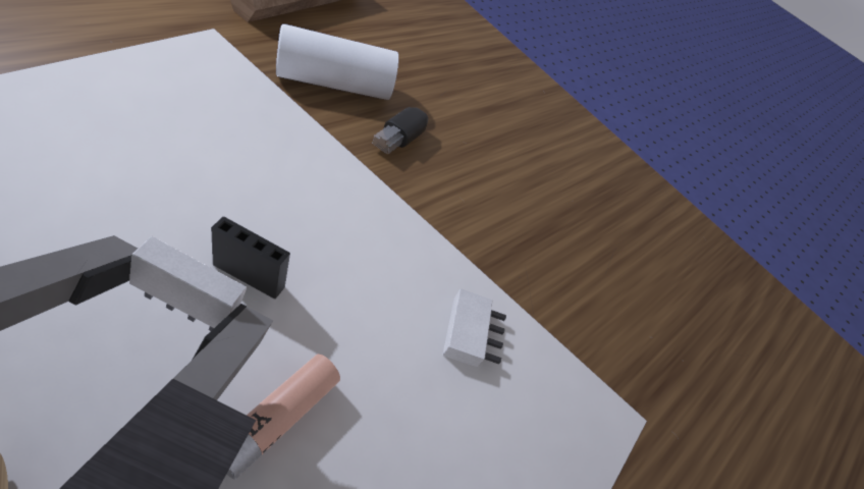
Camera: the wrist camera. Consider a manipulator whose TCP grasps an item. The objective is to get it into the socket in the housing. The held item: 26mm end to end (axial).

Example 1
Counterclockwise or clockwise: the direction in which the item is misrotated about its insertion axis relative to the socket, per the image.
counterclockwise
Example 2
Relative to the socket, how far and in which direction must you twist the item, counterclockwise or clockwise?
Twist it 5° clockwise.
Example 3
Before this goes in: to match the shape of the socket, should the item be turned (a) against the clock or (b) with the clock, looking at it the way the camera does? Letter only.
b
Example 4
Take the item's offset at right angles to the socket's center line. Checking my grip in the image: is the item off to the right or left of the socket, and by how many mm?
Left, 25 mm
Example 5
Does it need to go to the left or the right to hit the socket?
right
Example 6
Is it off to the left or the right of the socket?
left
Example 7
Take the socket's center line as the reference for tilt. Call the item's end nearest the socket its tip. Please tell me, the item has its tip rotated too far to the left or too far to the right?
Too far to the left.
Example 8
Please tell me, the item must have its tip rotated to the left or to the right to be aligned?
To the right.
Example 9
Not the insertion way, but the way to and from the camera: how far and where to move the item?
33 mm farther from the camera
